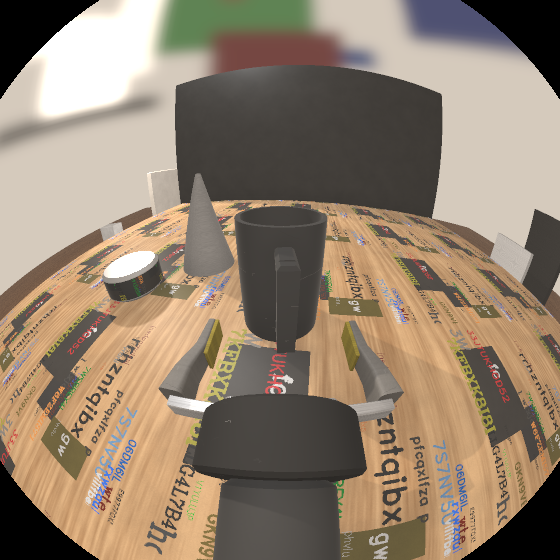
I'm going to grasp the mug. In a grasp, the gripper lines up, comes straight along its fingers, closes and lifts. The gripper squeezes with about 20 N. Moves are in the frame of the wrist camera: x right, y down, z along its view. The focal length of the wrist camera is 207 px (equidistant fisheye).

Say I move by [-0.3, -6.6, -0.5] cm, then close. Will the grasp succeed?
No.

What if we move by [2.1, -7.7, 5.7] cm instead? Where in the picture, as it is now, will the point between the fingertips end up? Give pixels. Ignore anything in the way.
[305, 227]

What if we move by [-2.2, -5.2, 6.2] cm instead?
[257, 255]
